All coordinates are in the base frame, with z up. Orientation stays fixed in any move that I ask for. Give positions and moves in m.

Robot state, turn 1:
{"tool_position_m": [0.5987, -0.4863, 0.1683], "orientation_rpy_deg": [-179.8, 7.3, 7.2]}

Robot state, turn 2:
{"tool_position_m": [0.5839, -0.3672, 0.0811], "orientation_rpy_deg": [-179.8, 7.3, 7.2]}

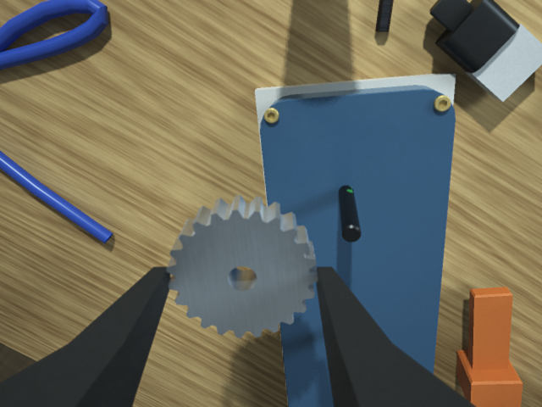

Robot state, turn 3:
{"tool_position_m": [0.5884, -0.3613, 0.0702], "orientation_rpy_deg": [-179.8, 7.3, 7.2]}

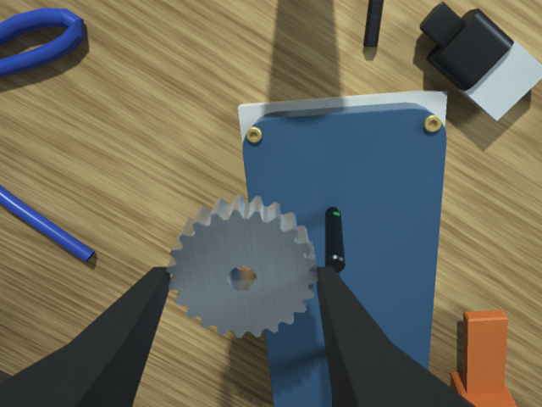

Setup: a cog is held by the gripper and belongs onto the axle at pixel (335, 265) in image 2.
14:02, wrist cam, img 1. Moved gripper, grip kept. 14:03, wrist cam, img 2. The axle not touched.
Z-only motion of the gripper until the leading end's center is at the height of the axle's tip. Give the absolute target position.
[0.5884, -0.3613, 0.0673]
